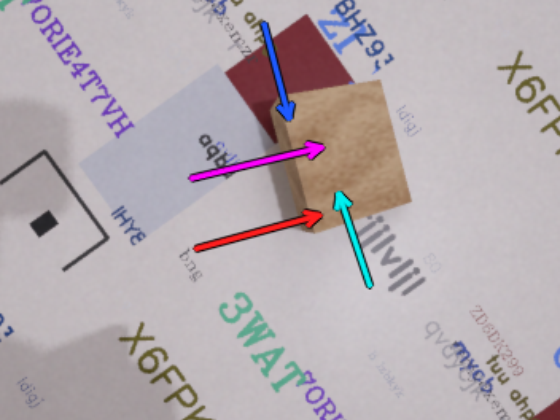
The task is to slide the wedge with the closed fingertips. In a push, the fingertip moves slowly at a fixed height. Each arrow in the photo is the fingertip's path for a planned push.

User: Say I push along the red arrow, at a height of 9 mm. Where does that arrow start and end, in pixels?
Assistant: From [196, 248] to [319, 215]

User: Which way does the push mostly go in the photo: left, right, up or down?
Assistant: right

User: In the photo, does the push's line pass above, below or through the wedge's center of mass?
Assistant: Below it

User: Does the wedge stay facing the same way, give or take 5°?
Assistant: No
